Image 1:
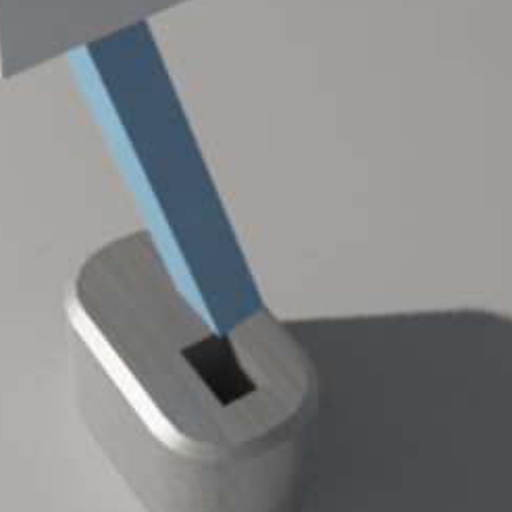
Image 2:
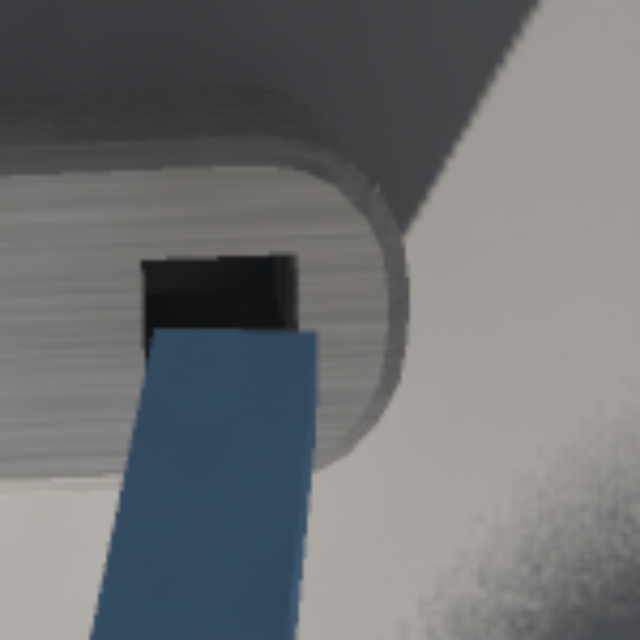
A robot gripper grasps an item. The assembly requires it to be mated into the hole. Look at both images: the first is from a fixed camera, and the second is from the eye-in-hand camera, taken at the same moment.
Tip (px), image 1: (220, 297)
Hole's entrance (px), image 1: (224, 366)
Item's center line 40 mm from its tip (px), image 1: (117, 66)
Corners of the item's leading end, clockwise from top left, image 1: (177, 289), (220, 259), (264, 306), (220, 337)
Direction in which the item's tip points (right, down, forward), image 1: [0.32, 0.59, 0.74]
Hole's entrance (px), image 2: (221, 311)
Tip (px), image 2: (236, 379)
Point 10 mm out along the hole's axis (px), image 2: (230, 347)
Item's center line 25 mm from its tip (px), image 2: (202, 604)
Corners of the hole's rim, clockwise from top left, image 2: (141, 260), (299, 253), (299, 362), (144, 368)
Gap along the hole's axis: 15 mm
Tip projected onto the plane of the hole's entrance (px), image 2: (221, 324)
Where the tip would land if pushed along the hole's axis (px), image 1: (218, 369)
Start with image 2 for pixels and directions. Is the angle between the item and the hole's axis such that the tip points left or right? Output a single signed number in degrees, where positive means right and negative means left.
7
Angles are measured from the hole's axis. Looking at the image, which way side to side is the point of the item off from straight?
Right
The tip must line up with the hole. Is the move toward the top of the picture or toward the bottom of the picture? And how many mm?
Up, 1 mm
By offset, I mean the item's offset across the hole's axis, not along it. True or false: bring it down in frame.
False
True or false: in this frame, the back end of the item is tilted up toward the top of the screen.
False
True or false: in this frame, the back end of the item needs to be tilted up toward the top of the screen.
True
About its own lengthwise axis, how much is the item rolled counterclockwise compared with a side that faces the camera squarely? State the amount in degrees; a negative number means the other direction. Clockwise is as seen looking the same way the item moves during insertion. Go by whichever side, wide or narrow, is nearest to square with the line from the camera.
8
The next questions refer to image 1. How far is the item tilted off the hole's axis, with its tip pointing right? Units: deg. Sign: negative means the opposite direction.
16
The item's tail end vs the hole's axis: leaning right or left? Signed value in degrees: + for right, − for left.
-16
